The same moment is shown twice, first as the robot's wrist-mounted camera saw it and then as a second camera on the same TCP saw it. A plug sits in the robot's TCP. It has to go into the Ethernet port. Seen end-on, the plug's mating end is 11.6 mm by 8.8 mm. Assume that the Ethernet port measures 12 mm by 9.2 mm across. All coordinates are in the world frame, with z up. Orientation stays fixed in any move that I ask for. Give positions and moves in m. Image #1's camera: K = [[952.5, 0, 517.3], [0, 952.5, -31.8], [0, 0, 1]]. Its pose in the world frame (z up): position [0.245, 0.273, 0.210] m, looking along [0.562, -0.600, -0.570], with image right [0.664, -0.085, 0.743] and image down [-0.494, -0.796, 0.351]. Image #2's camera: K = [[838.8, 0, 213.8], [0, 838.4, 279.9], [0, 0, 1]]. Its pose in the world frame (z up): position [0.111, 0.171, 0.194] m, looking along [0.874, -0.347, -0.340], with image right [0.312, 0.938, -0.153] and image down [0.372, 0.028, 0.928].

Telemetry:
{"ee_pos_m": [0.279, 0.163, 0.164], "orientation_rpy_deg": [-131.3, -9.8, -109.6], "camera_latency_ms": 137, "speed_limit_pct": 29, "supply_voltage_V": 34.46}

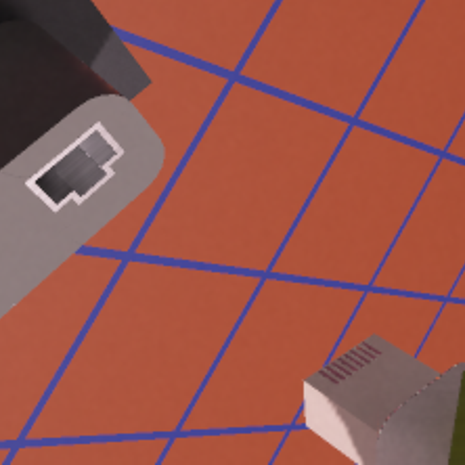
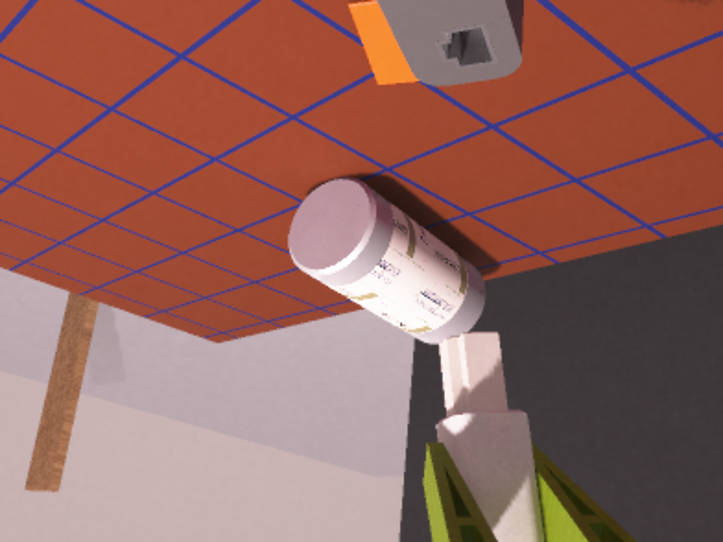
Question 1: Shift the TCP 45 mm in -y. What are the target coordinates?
[0.279, 0.118, 0.164]
